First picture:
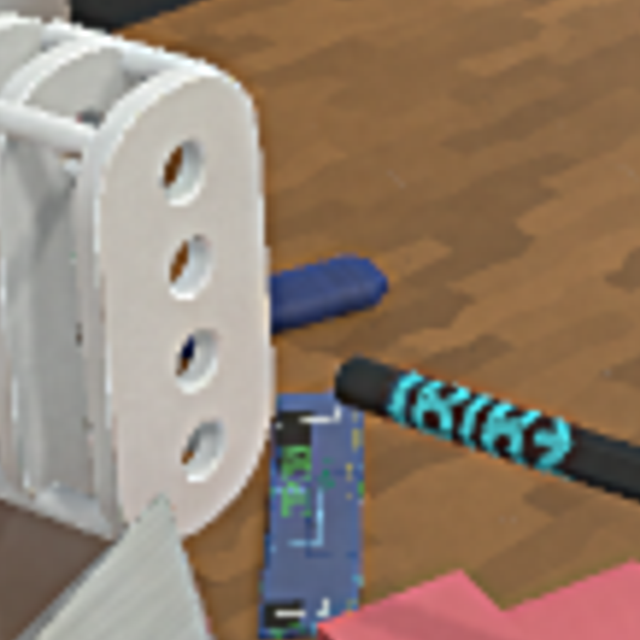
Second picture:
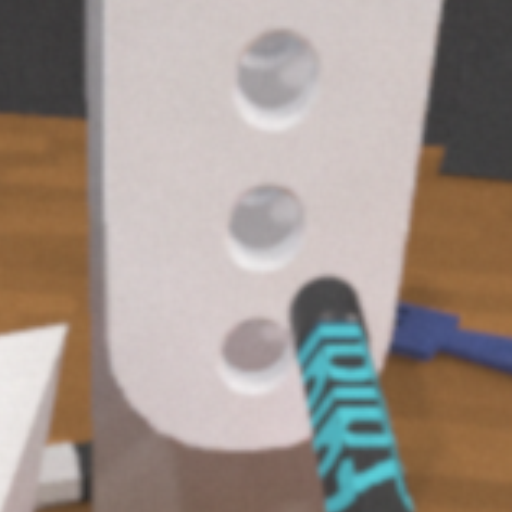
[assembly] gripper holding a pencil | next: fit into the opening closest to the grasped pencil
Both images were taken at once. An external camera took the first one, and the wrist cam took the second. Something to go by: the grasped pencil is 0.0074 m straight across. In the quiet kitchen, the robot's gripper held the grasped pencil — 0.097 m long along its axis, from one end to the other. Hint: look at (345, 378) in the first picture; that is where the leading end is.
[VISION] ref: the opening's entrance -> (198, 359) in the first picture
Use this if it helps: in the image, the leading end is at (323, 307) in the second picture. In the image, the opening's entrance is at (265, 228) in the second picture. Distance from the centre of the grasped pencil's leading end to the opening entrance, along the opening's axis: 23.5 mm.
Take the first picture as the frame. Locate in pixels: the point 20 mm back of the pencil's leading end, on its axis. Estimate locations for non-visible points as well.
(460, 416)
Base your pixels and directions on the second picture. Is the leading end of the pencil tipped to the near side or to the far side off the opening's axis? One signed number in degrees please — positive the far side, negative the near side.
0
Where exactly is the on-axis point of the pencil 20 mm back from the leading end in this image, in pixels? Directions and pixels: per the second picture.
(346, 406)
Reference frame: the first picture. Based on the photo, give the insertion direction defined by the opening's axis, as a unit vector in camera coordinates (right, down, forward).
[-0.88, -0.20, 0.42]
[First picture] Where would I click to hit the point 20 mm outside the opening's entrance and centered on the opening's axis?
(307, 397)
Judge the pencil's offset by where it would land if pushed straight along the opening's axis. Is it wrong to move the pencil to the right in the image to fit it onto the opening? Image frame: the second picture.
Yes
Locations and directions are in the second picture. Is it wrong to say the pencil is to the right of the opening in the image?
No
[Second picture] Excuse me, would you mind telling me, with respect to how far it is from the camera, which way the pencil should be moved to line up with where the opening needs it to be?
Farther from the camera
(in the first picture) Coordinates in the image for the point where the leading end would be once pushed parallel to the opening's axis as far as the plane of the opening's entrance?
(216, 335)
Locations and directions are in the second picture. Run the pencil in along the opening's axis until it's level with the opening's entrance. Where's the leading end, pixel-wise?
(303, 210)
